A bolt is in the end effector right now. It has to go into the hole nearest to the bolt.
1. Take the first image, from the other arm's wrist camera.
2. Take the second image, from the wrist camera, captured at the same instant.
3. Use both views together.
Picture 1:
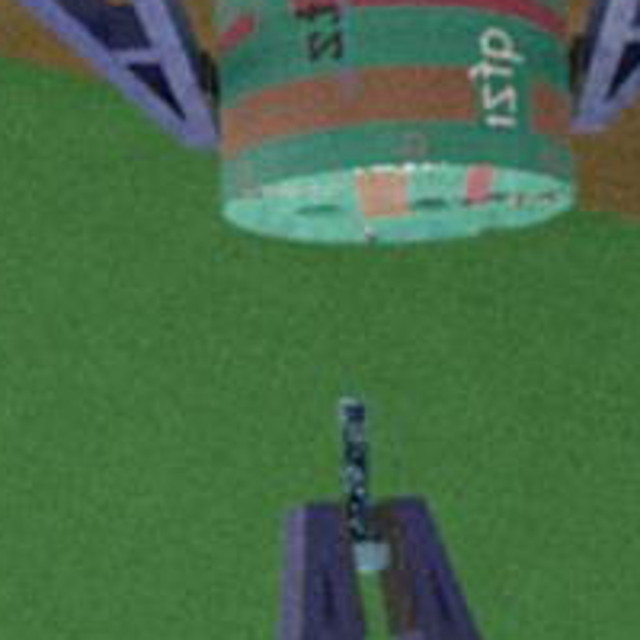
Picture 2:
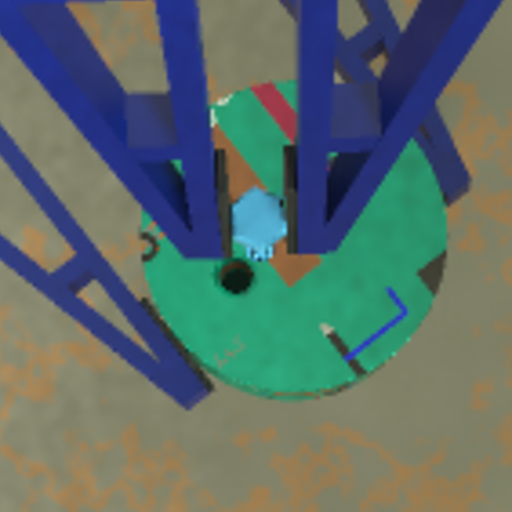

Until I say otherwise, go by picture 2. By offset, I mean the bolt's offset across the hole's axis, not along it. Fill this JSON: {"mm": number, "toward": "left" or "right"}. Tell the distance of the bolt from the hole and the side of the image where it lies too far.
{"mm": 4, "toward": "right"}
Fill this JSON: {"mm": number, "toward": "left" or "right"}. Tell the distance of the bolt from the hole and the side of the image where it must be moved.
{"mm": 4, "toward": "left"}
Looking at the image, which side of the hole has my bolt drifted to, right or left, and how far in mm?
Right, 4 mm
